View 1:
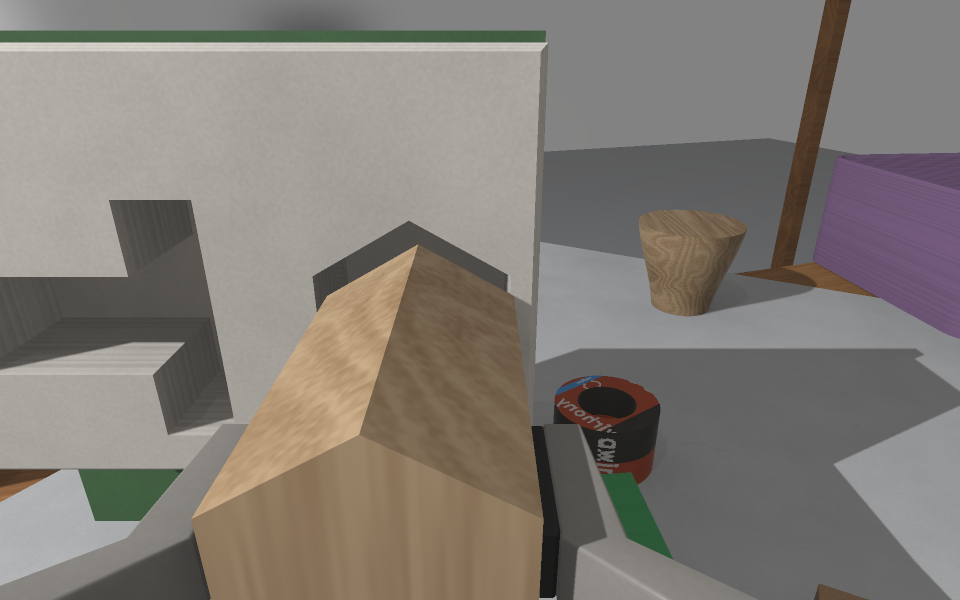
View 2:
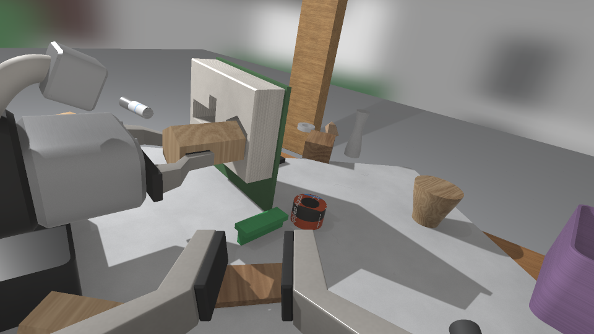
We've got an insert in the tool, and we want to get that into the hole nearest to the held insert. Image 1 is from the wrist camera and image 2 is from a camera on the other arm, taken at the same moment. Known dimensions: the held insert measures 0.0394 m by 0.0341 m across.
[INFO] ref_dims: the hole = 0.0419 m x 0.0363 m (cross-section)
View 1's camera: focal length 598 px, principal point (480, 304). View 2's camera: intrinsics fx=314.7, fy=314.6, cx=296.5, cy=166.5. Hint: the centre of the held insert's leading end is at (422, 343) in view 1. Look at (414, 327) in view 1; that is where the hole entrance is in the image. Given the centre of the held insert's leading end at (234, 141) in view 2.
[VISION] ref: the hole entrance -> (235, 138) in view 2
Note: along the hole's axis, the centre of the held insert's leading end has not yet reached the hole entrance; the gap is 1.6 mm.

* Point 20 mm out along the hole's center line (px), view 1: (401, 382)
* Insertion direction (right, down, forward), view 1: [0.00, -0.40, 0.92]
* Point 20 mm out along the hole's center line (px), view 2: (214, 140)
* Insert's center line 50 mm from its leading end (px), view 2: (178, 149)
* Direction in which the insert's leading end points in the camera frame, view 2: [0.75, -0.17, 0.64]
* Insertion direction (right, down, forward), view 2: [0.75, -0.17, 0.64]
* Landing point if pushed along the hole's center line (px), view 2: (235, 141)
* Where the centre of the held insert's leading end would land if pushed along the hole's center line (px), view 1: (423, 340)

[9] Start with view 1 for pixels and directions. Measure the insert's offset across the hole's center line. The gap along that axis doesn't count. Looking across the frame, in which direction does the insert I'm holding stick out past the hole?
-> To the right.

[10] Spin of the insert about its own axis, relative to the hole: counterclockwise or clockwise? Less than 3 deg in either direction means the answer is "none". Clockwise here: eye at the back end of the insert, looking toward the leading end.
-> none

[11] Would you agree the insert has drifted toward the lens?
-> No
